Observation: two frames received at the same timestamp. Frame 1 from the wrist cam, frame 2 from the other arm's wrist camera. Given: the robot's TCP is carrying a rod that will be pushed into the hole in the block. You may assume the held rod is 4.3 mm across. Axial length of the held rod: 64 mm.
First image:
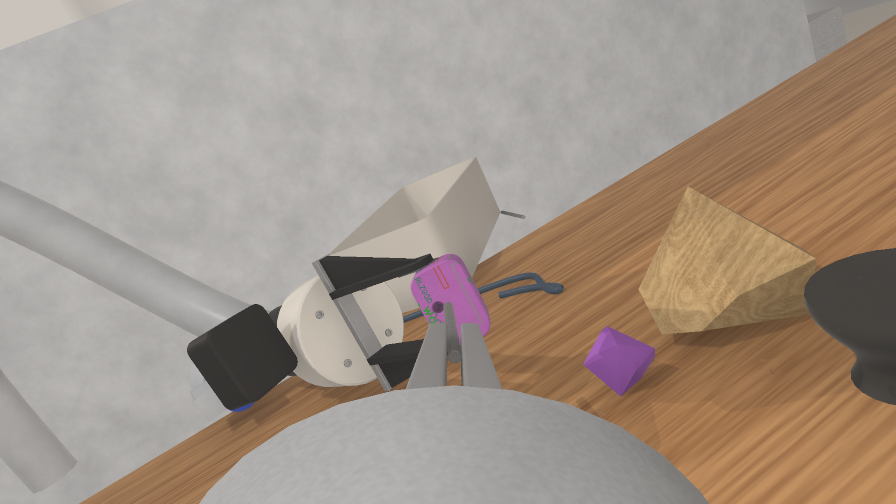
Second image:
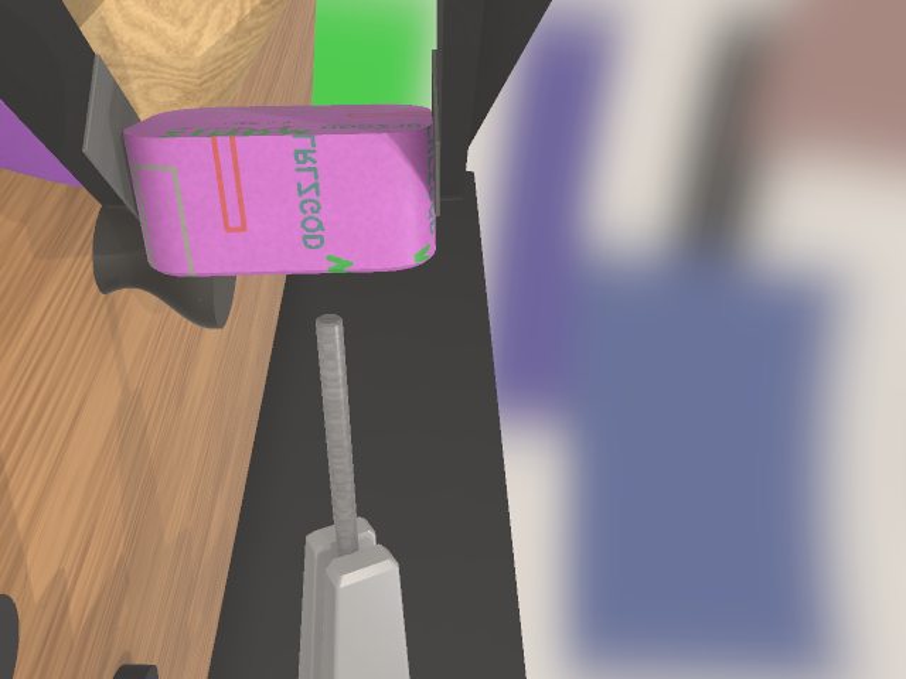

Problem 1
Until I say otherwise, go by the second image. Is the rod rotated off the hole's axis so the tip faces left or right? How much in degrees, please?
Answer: 0.4 degrees right

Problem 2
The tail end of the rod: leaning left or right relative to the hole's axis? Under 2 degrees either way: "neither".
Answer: neither

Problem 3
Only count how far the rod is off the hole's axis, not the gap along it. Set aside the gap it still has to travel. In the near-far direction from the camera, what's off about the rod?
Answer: It's too far from the camera.

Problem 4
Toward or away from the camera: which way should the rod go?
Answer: Toward the camera

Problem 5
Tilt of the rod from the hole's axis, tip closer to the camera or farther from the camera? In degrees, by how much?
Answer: 3.7 degrees closer
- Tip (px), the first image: (448, 306)
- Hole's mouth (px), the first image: (438, 307)
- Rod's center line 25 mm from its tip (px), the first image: (450, 322)
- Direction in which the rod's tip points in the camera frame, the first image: [-0.05, -0.16, 0.99]
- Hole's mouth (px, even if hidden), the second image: (308, 256)
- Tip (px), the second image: (328, 318)
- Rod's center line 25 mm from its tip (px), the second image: (339, 444)
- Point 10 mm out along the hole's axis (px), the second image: (314, 319)
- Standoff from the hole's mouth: 12.6 mm
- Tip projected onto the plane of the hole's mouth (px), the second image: (322, 243)
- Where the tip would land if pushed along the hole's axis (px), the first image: (448, 299)

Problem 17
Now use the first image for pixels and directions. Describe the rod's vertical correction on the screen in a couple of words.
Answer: Move it down
